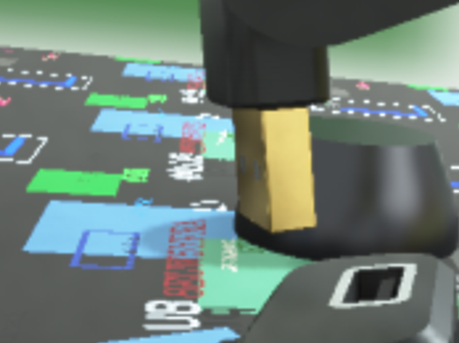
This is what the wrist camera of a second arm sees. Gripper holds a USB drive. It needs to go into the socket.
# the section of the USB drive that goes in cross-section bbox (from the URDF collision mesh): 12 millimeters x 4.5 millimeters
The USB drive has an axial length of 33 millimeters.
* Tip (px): [276, 221]
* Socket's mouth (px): [374, 284]
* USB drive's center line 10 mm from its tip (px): [269, 122]
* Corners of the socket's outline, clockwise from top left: [355, 270], [405, 266], [397, 300], [340, 304]
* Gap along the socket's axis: 5.6 mm
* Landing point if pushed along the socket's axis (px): [282, 274]
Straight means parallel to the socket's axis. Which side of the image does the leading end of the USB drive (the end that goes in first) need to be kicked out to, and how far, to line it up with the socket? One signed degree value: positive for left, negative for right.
-2°
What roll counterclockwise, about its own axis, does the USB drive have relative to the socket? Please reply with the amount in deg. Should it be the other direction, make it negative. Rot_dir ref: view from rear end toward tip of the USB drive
+26
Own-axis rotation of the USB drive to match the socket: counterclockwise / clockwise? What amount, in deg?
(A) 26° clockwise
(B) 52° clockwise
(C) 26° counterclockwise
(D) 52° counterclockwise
A
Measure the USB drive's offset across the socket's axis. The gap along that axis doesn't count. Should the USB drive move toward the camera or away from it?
toward
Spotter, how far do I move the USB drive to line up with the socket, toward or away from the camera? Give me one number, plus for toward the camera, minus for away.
+8.5 mm
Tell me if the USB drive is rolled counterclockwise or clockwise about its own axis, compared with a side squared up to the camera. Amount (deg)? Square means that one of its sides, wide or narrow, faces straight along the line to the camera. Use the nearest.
15° counterclockwise
